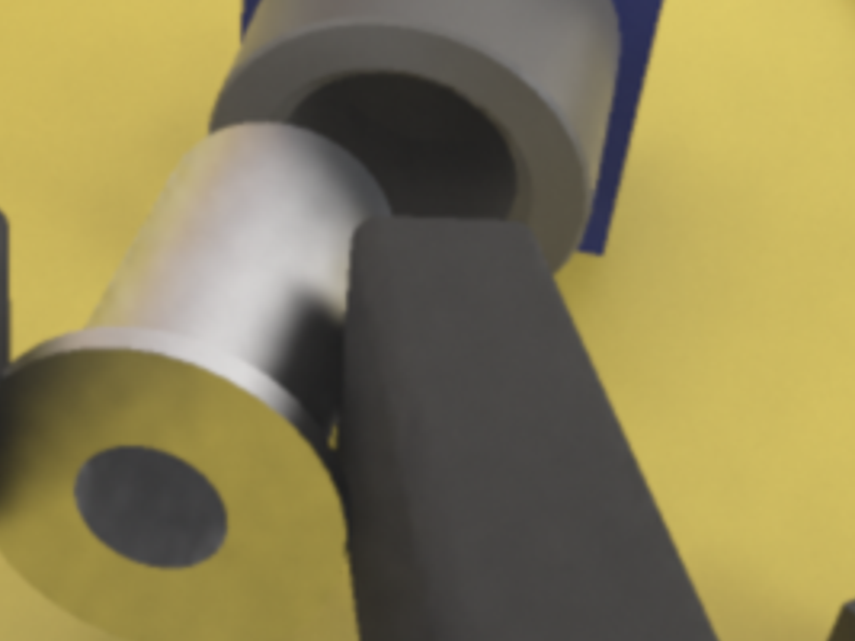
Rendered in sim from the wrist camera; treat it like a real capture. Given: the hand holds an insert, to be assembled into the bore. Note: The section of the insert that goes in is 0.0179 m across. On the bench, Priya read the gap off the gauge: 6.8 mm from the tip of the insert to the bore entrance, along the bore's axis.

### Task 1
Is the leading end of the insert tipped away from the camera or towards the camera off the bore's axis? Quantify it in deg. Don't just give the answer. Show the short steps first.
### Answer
Leading end at (278, 226)
30 mm back along its center line: (160, 485)
If it were straight, that would be at (159, 534)
The difference has a component of 42.3 px towards the camera
At about 9.52 px/mm, that's 42.3 / 9.52 = 4.4 mm
Its back end leans asin(4.4 / 30) = 8° that way, so its leading end points away from the camera
Answer: 8 degrees away
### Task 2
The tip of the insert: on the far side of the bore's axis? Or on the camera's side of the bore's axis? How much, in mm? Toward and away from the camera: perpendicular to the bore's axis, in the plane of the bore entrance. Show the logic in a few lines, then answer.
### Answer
Leading end at (278, 226), bore at (392, 182)
Gap along the axis ≈ 6.8 mm
Pushed straight in, it lands at (299, 170)
Its miss has a component of 19.3 px away from the camera
Scale that way ≈ 9.63 px/mm
Offset = 19.3 / 9.63 = 2.0 mm
Answer: 2.0 mm to the far side
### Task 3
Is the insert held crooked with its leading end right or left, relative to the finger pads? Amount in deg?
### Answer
15 degrees right
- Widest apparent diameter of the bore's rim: 244 px
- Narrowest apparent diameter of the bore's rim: 183 px
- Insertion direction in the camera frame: [0.28, -0.65, 0.70]
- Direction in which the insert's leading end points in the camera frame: [0.27, -0.53, 0.80]
